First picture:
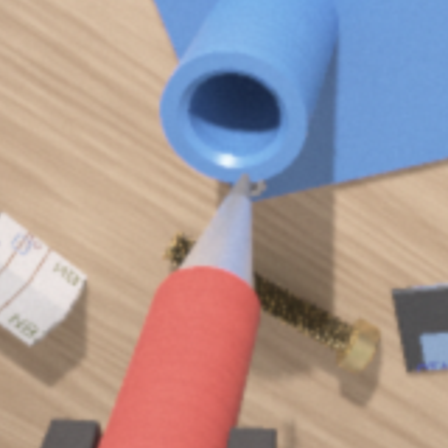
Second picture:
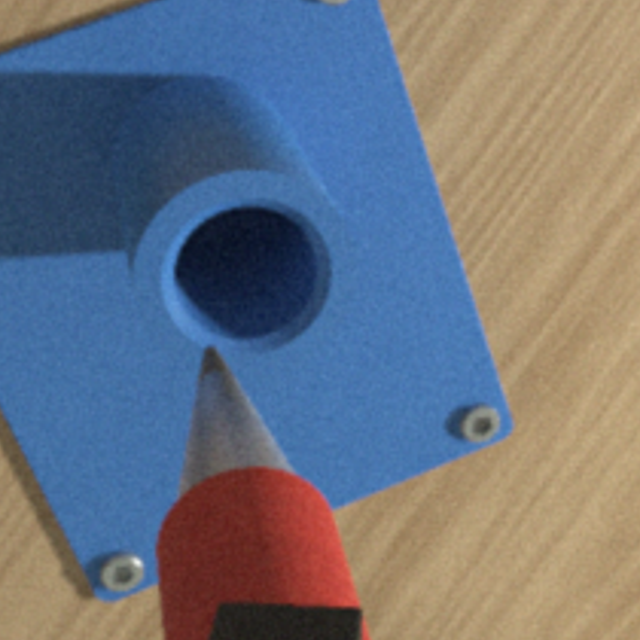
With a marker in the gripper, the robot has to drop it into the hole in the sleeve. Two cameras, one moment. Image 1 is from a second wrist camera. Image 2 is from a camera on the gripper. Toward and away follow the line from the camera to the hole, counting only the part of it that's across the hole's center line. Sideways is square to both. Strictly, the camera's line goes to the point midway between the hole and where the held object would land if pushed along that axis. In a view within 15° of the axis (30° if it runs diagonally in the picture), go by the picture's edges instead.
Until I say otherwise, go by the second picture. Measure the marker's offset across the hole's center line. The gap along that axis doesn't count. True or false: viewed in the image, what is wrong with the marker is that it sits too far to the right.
False
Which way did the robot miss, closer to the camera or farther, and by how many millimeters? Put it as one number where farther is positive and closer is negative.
+2.5 mm
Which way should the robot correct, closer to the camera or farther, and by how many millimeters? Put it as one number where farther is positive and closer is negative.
-2.5 mm
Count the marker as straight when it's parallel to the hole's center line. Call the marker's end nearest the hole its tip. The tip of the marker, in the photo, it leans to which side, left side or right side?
right
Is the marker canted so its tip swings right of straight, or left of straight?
Right
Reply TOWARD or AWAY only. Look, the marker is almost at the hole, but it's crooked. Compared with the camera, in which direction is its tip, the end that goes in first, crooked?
TOWARD
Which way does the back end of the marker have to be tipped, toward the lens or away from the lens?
Toward the lens
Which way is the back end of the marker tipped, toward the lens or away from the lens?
Away from the lens
